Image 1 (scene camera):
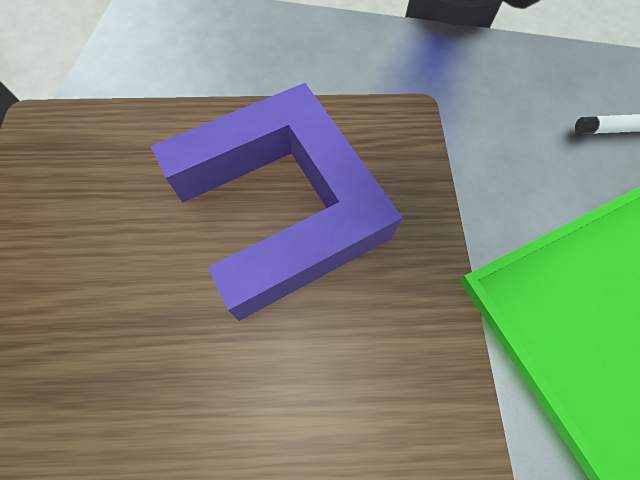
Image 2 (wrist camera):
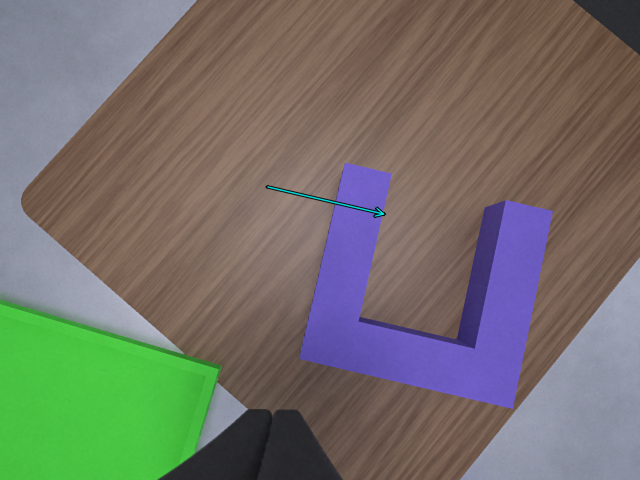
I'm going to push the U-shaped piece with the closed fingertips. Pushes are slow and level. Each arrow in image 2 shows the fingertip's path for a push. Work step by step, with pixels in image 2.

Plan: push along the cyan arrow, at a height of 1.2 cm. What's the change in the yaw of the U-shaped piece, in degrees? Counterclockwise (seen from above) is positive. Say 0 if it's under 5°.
Center of mass: (417, 298)
Path: (267, 186) to (383, 214)
Looking along the push, its line passes 4.9 cm left of the center of mass.
Pushing on the left turns it clockwise.
Answer: -18
